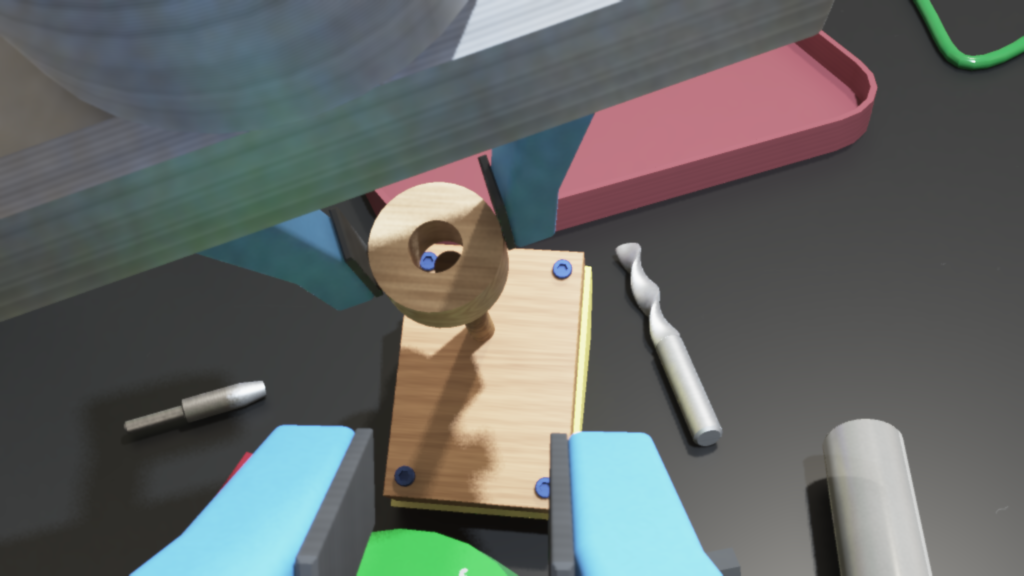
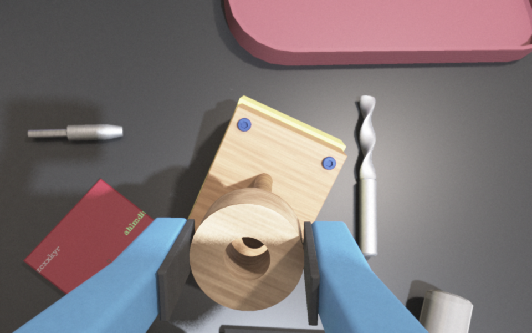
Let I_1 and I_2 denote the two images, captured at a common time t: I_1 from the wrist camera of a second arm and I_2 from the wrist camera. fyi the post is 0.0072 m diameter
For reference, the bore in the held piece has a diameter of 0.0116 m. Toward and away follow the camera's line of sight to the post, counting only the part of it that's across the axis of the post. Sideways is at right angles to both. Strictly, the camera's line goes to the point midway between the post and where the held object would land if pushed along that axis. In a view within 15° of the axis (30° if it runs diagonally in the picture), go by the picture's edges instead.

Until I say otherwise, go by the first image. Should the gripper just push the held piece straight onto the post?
Yes. It's lined up and straight, so push it straight on.
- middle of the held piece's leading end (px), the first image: (445, 266)
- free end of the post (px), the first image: (449, 265)
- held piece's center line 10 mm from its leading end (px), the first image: (438, 253)
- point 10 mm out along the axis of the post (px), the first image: (442, 252)
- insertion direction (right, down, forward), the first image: [0.09, 0.26, 0.96]
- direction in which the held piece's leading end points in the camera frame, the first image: [0.09, 0.26, 0.96]
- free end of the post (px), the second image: (254, 236)
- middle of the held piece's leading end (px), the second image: (251, 236)
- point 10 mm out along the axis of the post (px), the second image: (251, 251)
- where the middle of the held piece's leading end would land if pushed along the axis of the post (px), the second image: (251, 236)
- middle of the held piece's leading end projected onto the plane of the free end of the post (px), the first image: (445, 266)
